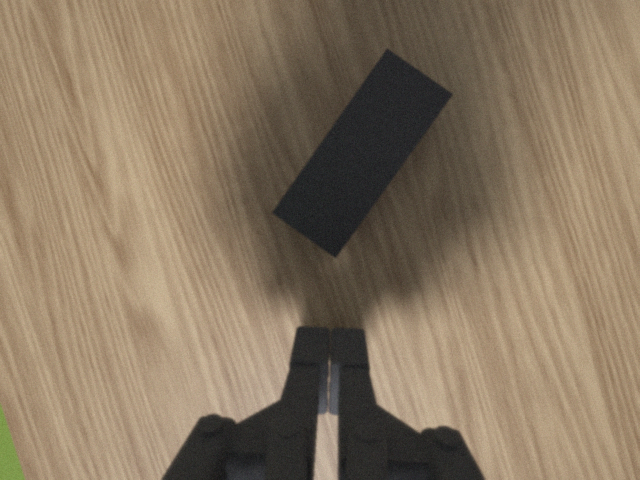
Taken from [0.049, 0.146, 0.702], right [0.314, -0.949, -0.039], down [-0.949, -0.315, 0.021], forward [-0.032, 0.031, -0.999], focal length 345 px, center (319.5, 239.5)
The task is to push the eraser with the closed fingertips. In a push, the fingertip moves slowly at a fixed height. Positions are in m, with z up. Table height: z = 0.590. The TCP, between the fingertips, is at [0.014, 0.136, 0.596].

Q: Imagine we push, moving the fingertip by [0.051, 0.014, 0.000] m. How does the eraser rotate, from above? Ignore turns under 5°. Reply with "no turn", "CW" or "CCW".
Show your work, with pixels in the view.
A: The push goes from [329, 350] to [339, 178].
In the view, it goes mostly up.
The center of mass is at [359, 159].
The push's line passes left of the center of mass.
Pushing up, left of the center of mass, turns it clockwise.
Answer: CW

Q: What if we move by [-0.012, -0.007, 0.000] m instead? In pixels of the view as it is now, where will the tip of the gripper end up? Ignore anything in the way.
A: [340, 394]
